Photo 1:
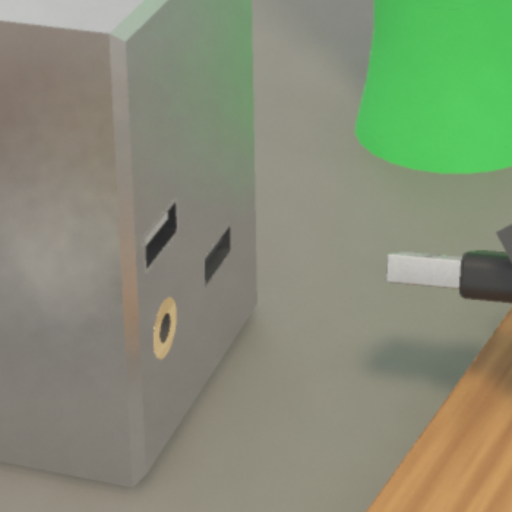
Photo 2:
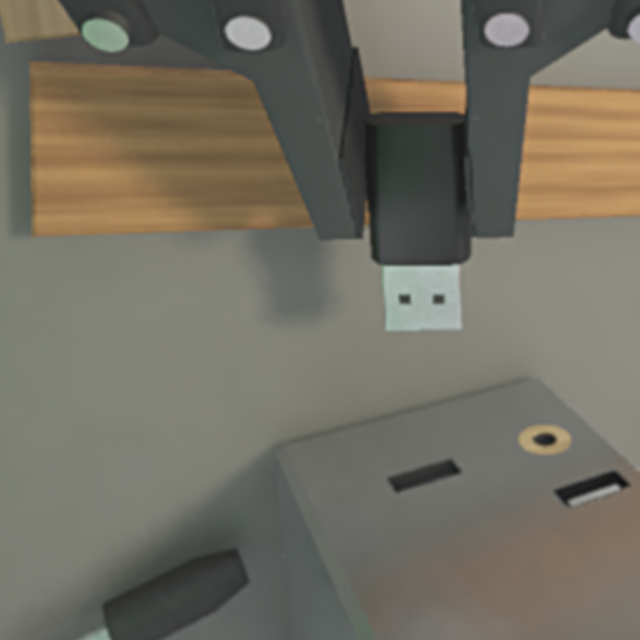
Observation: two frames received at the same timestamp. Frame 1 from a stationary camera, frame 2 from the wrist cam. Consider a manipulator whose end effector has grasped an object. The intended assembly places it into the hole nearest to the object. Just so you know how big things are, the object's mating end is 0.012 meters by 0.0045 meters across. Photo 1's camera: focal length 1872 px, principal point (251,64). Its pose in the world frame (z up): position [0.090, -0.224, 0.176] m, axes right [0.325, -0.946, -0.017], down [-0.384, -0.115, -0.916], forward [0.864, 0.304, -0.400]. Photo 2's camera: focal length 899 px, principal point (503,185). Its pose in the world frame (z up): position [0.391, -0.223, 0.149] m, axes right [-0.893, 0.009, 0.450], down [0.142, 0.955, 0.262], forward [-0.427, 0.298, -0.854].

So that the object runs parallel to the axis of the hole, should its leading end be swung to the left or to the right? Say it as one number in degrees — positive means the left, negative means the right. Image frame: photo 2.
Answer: 0

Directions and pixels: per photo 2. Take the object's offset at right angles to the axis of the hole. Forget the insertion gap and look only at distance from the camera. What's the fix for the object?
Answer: Move it away from the camera.

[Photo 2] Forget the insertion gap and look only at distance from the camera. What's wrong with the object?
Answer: Too close to the camera.

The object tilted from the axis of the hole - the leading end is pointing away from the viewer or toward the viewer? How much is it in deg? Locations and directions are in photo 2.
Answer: Away, 3°

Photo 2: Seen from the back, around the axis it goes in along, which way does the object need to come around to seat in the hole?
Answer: Counterclockwise

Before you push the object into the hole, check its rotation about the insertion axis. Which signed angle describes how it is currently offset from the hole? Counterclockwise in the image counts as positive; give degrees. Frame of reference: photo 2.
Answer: -27°

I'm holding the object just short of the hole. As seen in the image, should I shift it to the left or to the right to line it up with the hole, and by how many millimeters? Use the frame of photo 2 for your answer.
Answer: To the left, 1 mm

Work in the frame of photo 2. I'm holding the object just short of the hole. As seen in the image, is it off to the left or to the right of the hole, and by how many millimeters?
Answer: To the right, 1 mm
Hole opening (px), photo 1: (217,255)
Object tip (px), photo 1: (394,266)
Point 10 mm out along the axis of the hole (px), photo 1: (274,264)
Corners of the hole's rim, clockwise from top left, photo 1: (229,225), (230,250), (205,286), (204,260)
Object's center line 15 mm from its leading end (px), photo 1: (487,275)
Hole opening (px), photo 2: (424,475)
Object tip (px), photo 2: (424,324)
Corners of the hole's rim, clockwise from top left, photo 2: (386,478), (451,458), (462,473), (396,493)
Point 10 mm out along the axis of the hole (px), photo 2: (422,425)
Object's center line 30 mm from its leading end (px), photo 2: (417,146)
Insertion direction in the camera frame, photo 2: [0.01, 0.95, 0.30]
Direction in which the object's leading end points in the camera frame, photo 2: [0.00, 0.94, 0.35]
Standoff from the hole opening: 30 mm
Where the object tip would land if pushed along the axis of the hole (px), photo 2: (430,484)
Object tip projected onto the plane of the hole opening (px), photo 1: (217,239)
